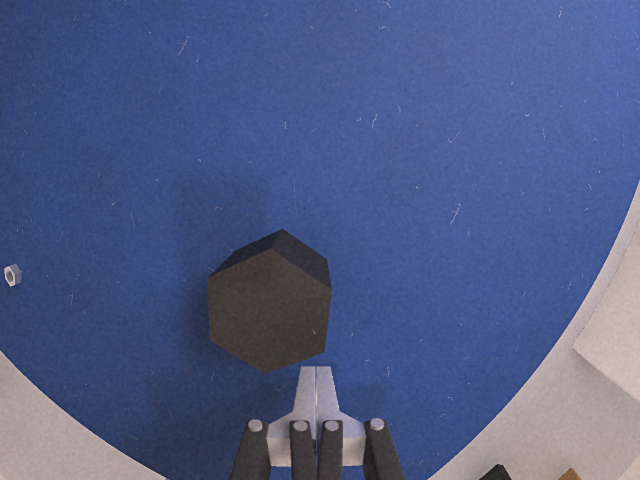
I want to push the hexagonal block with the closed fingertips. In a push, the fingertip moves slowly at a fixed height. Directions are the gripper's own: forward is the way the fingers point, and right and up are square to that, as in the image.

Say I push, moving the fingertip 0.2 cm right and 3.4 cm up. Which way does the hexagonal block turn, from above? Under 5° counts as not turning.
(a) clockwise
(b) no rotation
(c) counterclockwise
c
